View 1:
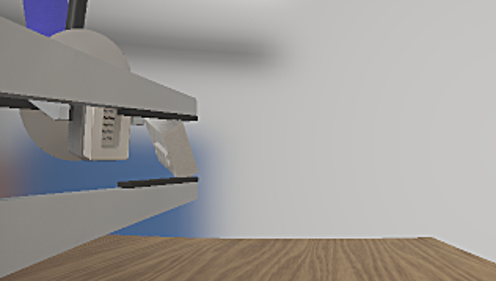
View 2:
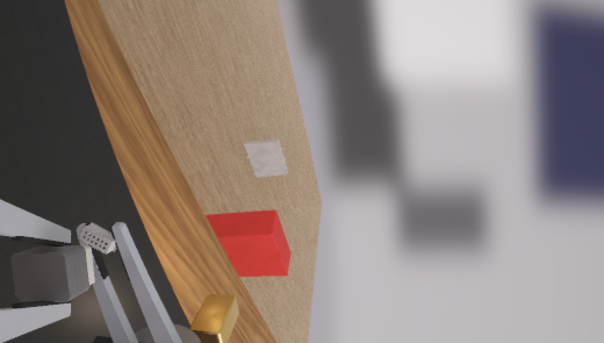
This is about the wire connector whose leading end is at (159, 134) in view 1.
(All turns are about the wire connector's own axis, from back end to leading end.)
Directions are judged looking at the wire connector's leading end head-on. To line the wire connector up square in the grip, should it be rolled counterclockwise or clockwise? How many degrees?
counterclockwise, 31 degrees
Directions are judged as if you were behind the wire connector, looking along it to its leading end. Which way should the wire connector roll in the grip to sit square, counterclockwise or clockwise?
clockwise
